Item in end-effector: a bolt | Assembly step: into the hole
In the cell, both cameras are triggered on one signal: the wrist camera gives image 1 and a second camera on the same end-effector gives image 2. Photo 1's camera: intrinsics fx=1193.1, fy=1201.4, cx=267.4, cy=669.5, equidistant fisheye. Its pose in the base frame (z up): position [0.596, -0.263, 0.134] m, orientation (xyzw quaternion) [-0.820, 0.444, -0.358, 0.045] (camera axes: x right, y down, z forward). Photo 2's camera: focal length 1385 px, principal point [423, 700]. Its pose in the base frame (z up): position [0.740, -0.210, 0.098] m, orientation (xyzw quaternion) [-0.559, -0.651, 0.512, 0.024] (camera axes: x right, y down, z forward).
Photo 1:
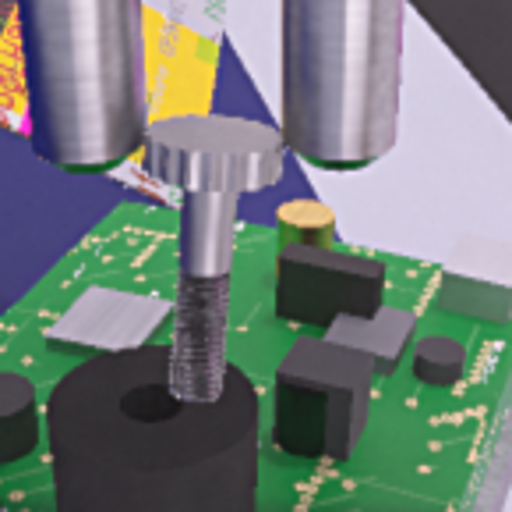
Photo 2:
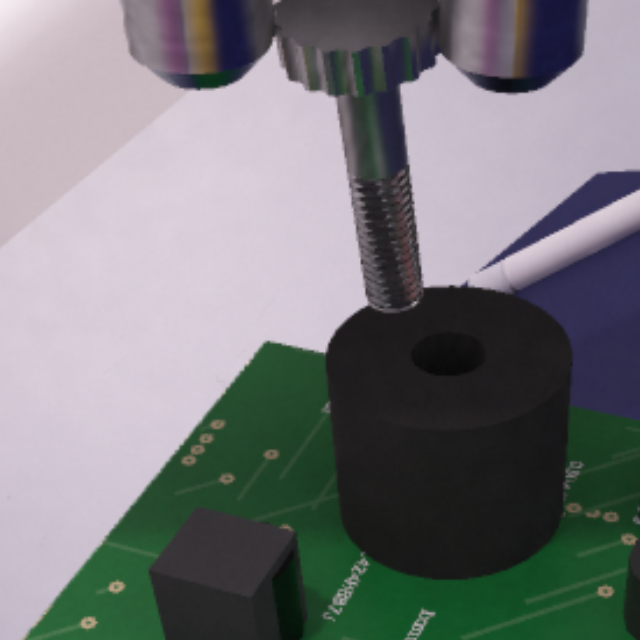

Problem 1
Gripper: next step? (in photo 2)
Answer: Tilt the bolt's tail end 4° to the right and 6° further from the camera, pivoting on its tip. Move the bolt 3 mm to the right and 3 mm nearer to the camera. Then push it straight in.

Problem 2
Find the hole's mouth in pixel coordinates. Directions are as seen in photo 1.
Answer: [152, 403]

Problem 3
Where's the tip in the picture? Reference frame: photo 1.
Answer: [196, 391]

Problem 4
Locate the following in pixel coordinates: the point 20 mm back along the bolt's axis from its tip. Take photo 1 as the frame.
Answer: [213, 137]

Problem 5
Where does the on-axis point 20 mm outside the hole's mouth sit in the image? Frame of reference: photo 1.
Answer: [144, 172]

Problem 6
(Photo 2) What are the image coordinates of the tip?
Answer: [395, 296]

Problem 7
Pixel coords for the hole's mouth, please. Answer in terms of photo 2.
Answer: [448, 353]

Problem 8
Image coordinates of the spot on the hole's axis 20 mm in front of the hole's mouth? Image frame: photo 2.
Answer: [442, 60]

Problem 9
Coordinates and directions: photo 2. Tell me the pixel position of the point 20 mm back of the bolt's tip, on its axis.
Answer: [356, 10]

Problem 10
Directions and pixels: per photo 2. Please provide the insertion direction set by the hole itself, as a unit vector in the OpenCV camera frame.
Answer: [0.03, 0.66, 0.75]

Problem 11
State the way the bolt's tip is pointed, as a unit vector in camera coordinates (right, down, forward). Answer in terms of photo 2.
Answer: [0.09, 0.57, 0.82]

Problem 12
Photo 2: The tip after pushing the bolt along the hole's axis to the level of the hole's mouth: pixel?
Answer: [397, 333]

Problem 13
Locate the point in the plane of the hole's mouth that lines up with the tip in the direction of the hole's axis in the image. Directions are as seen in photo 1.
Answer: [196, 422]
